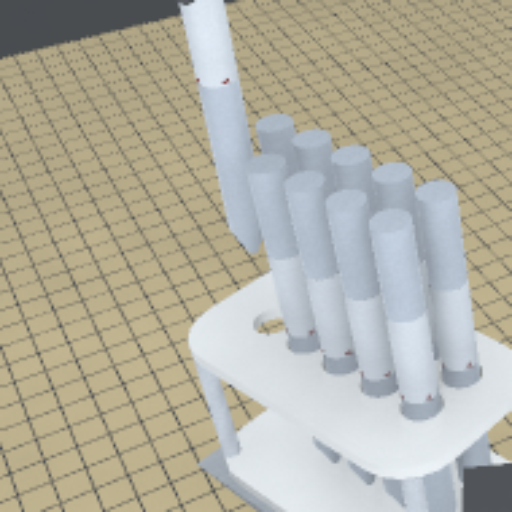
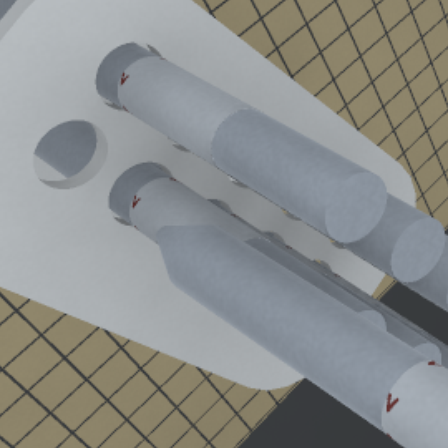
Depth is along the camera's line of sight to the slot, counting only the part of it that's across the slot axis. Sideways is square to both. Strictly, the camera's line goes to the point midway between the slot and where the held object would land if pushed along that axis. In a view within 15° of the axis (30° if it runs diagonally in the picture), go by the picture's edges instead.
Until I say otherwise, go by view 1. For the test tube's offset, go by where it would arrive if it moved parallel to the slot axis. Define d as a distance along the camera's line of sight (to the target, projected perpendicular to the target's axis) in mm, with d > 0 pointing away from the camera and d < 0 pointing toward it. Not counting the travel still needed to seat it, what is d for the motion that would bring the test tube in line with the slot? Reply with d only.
2.6

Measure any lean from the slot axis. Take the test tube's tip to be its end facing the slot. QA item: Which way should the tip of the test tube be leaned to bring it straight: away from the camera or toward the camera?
The tip should be leaned 2° toward the camera.

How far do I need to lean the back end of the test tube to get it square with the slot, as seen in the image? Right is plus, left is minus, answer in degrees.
-2°
